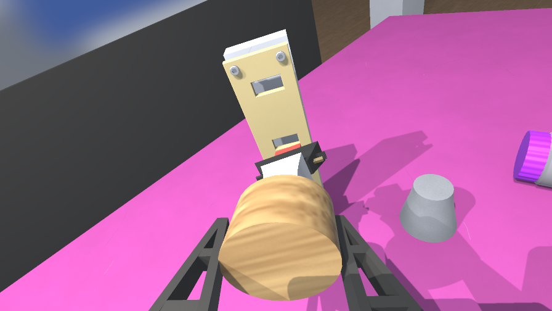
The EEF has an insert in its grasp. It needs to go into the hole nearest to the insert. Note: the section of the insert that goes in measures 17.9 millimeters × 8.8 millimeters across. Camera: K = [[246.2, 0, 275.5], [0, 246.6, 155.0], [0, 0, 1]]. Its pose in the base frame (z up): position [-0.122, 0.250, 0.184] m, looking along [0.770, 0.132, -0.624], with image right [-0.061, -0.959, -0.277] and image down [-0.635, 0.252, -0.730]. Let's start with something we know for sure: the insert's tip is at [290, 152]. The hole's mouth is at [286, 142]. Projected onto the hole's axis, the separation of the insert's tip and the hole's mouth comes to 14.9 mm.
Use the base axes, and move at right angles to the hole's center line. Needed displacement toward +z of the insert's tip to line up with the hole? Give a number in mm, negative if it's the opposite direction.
-1.7
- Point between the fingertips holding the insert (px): [280, 222]
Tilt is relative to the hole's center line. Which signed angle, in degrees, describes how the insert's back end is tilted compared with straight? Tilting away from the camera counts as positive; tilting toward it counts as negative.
-13°
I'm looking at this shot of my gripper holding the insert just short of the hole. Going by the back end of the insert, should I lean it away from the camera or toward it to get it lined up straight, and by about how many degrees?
Away from the camera, 13°
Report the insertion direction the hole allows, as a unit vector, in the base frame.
[1.00, -0.03, 0.00]
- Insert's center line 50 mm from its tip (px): [285, 197]
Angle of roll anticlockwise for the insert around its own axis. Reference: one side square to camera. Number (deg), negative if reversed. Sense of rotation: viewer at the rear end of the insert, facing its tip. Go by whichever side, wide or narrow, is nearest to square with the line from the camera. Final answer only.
28
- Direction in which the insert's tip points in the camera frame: [0.10, -0.46, 0.88]
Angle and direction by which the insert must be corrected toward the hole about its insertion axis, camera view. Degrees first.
8° clockwise
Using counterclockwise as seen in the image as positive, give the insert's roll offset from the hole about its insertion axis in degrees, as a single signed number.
8
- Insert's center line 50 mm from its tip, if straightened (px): [297, 212]
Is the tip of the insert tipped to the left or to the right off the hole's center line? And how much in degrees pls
Right, 6°
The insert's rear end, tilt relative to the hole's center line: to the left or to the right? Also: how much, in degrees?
Left, 6°
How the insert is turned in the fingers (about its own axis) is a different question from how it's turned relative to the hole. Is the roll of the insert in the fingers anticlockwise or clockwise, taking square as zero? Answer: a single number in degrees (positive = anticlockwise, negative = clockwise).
23
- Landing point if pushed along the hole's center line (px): [288, 139]
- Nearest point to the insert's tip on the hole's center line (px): [287, 155]
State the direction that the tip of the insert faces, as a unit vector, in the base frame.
[0.97, -0.09, -0.24]
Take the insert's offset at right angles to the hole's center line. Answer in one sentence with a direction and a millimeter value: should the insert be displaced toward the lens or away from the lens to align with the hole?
It should be displaced 2.0 mm away from the lens.
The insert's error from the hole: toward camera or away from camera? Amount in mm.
Toward camera, 2.0 mm.
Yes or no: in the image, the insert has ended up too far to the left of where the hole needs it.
No
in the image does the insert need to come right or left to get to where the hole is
left
